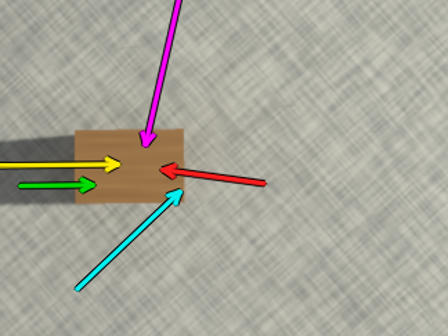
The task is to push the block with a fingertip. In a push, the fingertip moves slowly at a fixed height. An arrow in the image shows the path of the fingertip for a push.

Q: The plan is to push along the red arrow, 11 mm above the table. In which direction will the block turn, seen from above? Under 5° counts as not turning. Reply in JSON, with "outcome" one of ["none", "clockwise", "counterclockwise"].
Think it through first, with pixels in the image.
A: The push goes from [263, 183] to [163, 169].
In the image, it goes mostly left.
The center of mass is at [127, 165].
The push's line passes through the center of mass.
Pushing left, through the center of mass, slides it with almost no turn.
Answer: {"outcome": "none"}
